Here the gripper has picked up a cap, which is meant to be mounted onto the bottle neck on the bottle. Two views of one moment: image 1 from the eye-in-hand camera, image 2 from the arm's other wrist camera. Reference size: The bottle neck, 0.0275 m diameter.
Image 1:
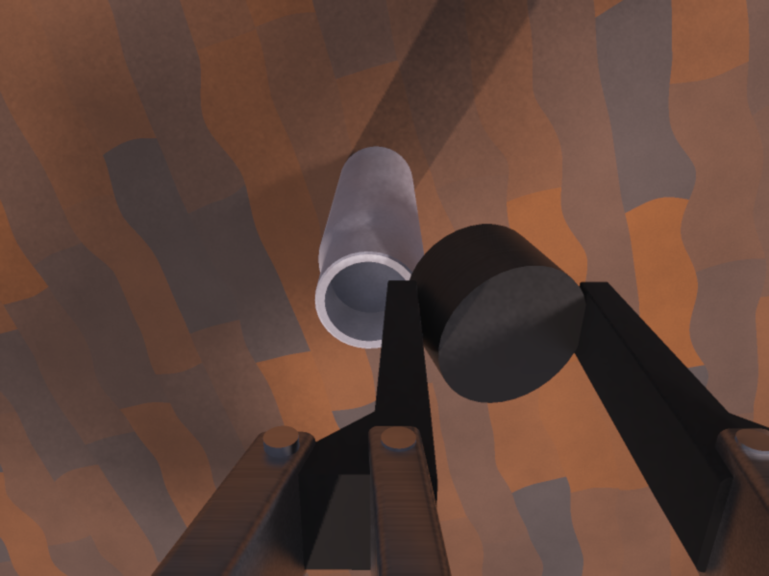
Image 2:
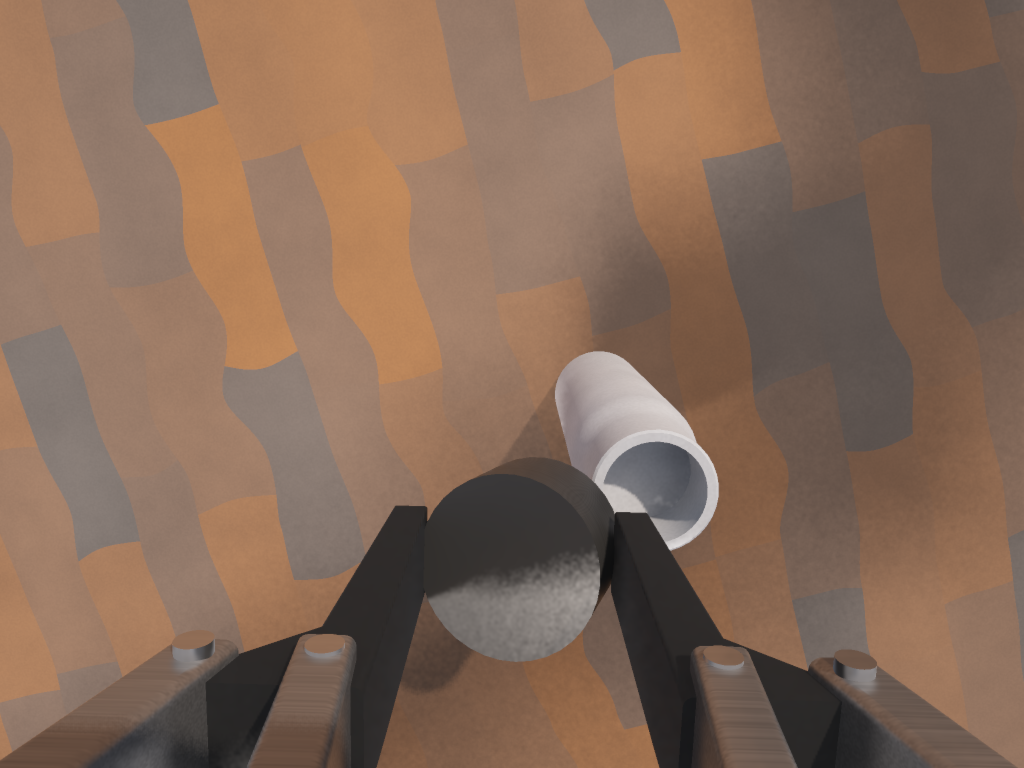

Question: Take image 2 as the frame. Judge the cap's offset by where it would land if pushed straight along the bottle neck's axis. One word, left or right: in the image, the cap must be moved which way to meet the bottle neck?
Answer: right
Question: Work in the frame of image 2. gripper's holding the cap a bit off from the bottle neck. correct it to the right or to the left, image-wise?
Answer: to the right
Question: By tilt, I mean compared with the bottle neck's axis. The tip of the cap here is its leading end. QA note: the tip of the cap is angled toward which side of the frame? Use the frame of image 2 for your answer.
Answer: Right
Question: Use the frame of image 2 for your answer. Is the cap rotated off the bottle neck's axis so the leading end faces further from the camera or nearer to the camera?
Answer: Further
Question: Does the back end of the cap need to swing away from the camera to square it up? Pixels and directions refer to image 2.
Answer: Yes
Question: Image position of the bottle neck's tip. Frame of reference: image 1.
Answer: [368, 302]
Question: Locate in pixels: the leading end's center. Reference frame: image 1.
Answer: [472, 289]
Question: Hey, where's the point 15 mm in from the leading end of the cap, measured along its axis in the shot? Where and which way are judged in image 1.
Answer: [500, 322]
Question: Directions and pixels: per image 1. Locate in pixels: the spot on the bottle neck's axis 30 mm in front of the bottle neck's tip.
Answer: [364, 363]
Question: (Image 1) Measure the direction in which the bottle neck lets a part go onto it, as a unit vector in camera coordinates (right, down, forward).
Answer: [0.00, -0.41, 0.91]
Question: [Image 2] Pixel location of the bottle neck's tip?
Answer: [655, 492]
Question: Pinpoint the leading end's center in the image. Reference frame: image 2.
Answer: [538, 539]
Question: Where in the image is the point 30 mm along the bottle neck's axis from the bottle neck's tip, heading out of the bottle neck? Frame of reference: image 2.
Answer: [684, 544]
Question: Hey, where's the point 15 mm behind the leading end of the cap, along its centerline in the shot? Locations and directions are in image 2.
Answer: [516, 558]
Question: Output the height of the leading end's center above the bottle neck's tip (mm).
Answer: 8.8
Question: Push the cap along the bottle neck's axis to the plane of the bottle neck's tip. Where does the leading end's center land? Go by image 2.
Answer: [537, 524]
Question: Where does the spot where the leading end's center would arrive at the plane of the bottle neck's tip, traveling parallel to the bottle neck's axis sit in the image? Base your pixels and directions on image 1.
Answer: [468, 274]
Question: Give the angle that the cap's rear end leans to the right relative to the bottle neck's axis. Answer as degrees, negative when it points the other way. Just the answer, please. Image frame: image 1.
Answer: 16
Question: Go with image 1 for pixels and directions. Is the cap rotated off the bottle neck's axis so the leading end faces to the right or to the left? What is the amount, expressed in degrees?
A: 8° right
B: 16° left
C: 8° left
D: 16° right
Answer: B
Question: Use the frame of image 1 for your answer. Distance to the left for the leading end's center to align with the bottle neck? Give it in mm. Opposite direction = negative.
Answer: 25.6
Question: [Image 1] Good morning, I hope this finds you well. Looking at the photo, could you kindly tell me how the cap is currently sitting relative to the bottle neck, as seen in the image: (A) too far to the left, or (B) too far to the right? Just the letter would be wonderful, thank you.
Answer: B
